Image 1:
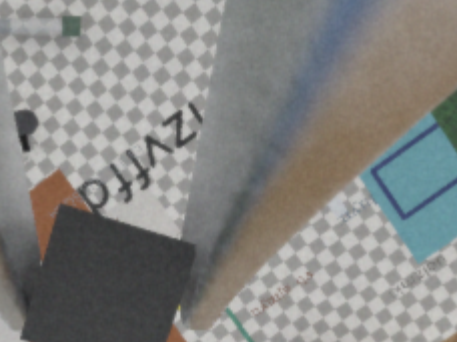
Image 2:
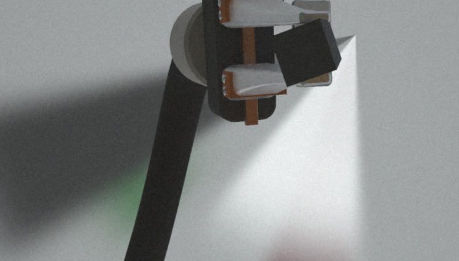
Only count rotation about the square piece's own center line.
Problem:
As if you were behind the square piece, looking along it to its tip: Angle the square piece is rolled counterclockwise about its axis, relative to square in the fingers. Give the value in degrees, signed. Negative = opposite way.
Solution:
-18
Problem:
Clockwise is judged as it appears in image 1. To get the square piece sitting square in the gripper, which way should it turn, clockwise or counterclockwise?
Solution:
counterclockwise
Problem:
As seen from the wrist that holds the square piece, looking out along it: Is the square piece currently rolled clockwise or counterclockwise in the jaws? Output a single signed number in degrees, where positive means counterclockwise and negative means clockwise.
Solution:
-18
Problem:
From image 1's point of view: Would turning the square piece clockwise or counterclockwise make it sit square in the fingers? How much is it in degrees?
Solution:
18 degrees counterclockwise
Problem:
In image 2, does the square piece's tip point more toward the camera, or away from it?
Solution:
toward
